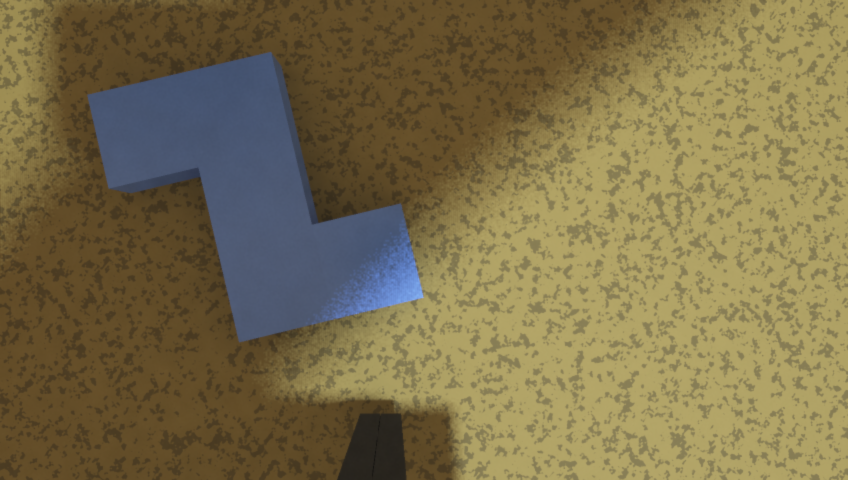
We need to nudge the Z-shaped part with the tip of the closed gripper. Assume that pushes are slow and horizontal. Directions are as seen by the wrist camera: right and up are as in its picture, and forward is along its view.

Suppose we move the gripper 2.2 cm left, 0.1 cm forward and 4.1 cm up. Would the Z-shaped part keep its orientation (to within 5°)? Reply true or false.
true

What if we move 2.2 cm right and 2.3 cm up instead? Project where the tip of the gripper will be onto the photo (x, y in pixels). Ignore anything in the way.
(460, 342)

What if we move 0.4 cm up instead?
(381, 410)
